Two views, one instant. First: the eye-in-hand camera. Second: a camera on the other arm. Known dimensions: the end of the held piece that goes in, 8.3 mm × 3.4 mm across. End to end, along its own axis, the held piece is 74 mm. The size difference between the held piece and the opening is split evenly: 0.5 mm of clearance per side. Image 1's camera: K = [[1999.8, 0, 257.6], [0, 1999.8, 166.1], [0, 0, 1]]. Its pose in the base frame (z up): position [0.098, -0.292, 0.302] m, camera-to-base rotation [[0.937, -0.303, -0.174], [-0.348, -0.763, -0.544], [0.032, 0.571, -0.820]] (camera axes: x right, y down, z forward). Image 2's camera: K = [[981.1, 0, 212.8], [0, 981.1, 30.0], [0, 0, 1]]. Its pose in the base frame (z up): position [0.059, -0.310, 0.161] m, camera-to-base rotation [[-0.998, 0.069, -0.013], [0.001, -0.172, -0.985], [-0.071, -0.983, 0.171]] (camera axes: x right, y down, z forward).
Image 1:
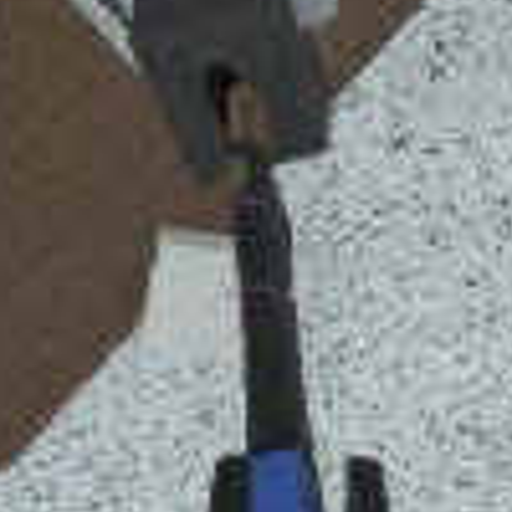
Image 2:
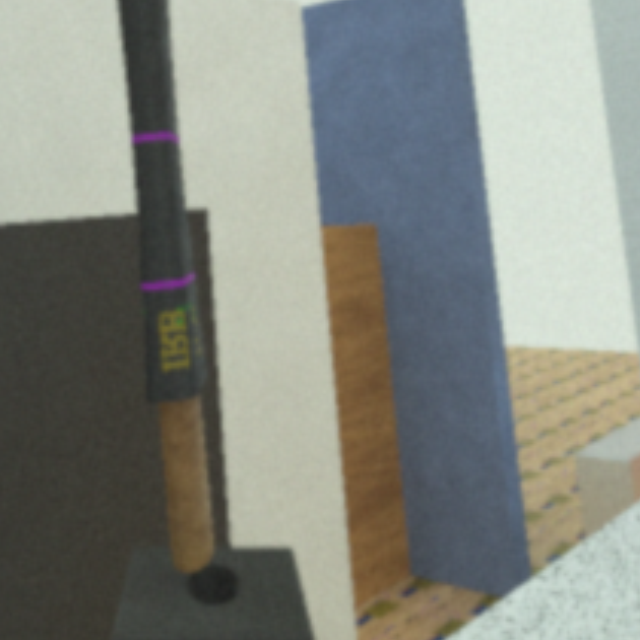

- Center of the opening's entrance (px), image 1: (229, 100)
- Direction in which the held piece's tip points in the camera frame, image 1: [-0.06, -0.56, 0.82]

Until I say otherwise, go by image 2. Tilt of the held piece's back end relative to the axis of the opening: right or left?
Left

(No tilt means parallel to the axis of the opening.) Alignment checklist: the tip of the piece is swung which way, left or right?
right
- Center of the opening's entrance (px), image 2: (213, 583)
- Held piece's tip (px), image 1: (248, 115)
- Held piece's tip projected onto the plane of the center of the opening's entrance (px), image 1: (249, 105)
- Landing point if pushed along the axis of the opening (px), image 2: (193, 578)
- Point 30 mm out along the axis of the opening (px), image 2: (213, 215)
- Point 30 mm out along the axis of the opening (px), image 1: (216, 290)
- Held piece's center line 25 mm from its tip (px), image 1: (263, 262)

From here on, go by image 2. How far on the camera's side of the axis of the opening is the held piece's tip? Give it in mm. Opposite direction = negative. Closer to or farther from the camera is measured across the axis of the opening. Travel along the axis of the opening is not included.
-1.2
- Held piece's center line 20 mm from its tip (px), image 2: (171, 311)
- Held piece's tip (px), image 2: (193, 554)

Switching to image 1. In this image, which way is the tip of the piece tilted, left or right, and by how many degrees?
Left, 5 degrees

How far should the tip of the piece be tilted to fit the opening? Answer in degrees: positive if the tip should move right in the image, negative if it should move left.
+5°
